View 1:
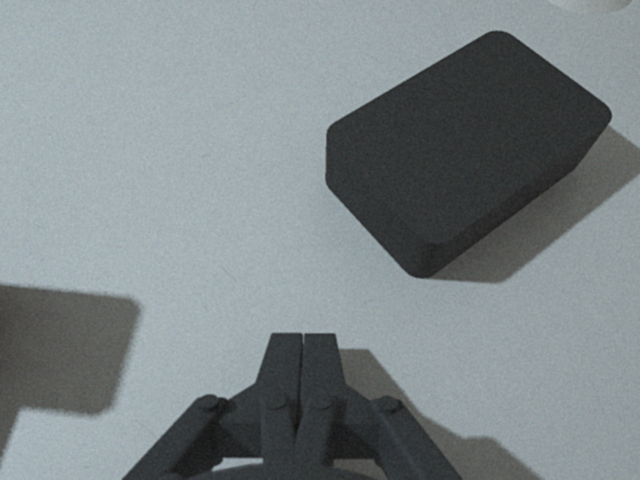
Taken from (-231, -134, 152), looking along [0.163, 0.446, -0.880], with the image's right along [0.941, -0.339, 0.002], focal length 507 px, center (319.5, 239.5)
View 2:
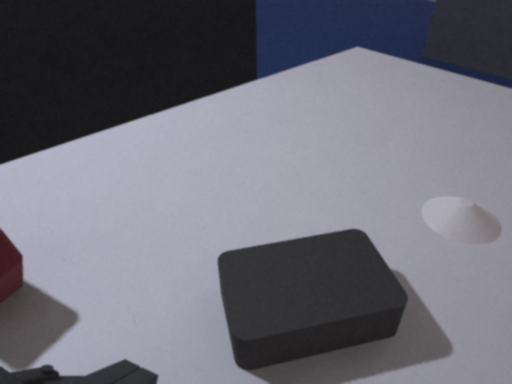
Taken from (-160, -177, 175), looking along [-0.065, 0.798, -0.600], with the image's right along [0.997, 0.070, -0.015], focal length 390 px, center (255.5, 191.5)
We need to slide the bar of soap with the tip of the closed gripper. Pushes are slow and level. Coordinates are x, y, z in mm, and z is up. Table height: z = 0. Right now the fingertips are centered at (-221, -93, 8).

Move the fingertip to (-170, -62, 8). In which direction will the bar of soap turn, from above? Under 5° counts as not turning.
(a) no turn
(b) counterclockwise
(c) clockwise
a
